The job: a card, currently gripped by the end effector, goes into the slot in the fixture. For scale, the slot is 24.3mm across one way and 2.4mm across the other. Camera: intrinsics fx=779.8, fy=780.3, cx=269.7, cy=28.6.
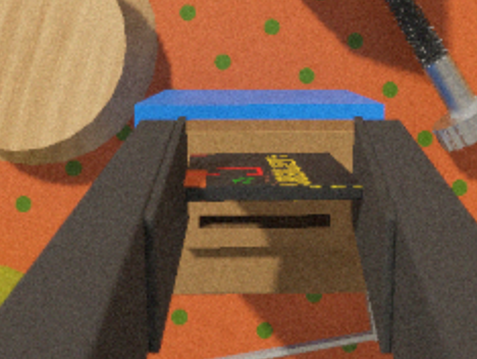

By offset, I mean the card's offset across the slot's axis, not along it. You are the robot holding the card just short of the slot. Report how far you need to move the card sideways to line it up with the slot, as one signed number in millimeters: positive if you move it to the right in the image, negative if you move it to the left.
+1.0 mm

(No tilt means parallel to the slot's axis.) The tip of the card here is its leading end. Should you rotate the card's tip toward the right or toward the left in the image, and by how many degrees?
Toward the right, 2°

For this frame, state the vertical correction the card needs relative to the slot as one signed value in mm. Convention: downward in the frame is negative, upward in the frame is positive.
-12.9 mm

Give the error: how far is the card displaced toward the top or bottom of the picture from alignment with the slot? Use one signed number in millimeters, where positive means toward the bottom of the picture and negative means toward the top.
-12.9 mm

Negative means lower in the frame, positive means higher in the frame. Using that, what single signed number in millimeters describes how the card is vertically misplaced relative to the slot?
+12.9 mm
